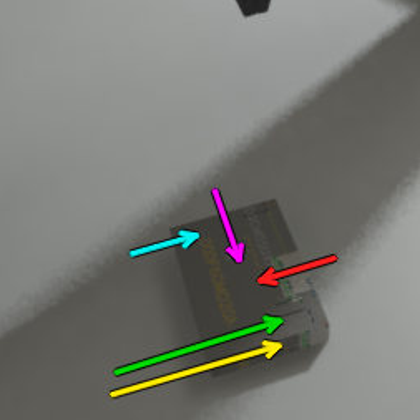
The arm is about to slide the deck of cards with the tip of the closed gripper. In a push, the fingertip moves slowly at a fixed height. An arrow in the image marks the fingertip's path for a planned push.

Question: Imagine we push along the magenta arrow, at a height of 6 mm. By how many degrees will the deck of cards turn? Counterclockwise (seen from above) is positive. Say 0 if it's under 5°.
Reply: 0
